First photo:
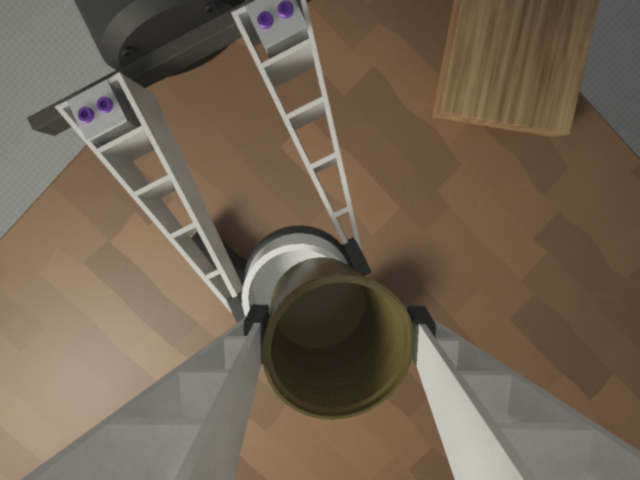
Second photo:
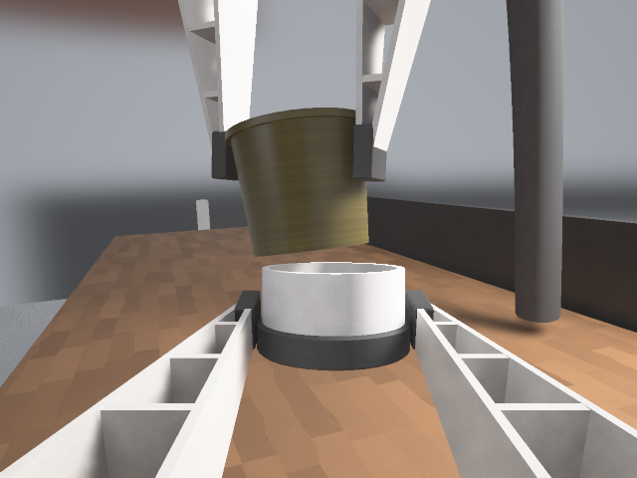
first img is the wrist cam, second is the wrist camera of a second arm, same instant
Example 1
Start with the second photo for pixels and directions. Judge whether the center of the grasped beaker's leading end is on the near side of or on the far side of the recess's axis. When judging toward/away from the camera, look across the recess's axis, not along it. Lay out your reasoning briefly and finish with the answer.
The second photo: leading end at (311, 249), recess at (333, 267)
The first photo: leading end at (319, 304), recess at (299, 299)
Let g be the gap along the axis, d the offset away from the second photo's camera, and s the offset to the right in the second photo
s ≈ -6.4 mm
In the second photo it looks 5.5 mm out along the axis: 1.0 g + 0.08 d = 5.5
In the first photo it looks 1.8 mm out along the axis: 0.38 g + 0.83 d + 0.41 s = 1.8
Solving: g = 5.3 mm, d = 2.9 mm
Final answer: far side
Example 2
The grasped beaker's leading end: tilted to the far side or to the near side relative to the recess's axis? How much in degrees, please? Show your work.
Leading end at (311, 249)
30 mm back along its center line: (299, 150)
If it were straight, that would be at (311, 149)
The difference has a component of 0.2 px to the far side
At about 0.61 px/mm, that's 0.2 / 0.61 = 0.3 mm
Its back end leans asin(0.3 / 30) = 1° that way, so its leading end points to the near side
Final answer: near side, 1°
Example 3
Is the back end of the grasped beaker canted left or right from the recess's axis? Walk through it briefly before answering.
Leading end at (311, 249)
30 mm back along its center line: (299, 150)
If it were straight, that would be at (311, 149)
The difference has a component of 12.2 px left
At about 3.31 px/mm, that's 12.2 / 3.31 = 3.7 mm
Its back end leans asin(3.7 / 30) = 7° that way, so its leading end points right
Final answer: left
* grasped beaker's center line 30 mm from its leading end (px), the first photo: (335, 340)
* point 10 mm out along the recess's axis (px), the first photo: (299, 310)
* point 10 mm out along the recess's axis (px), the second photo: (333, 233)
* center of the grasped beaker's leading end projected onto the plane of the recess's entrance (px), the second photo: (311, 266)
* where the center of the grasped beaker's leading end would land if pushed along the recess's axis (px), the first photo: (318, 298)
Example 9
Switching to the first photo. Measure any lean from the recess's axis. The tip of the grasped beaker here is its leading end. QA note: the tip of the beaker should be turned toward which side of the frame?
Right
